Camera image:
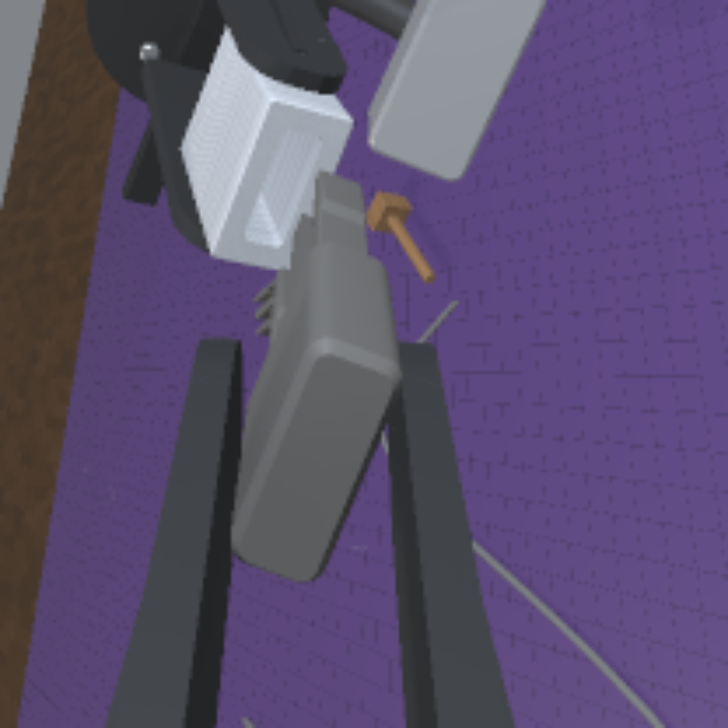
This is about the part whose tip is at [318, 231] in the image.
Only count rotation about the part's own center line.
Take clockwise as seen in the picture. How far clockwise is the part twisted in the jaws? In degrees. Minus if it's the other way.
20
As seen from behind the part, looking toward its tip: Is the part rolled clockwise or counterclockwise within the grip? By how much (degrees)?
clockwise, 20°
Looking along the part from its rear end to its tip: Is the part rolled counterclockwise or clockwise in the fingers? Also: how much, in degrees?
clockwise, 20°
